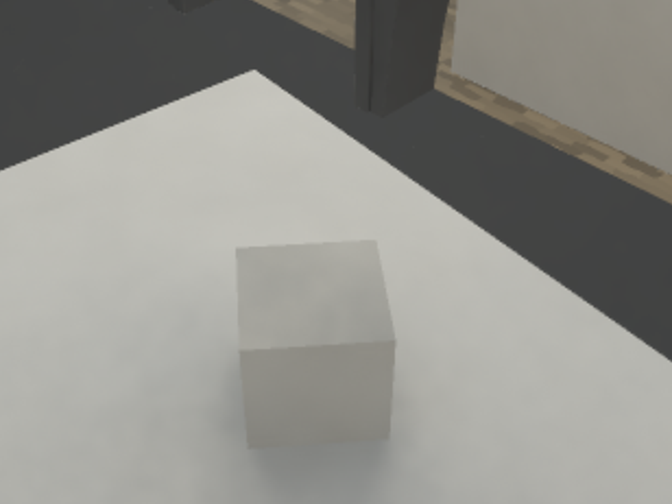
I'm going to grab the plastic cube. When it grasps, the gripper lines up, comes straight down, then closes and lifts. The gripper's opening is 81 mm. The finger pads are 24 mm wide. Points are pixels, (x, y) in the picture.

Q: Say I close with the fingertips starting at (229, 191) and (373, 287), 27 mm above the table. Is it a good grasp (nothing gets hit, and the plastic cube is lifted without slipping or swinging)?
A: No
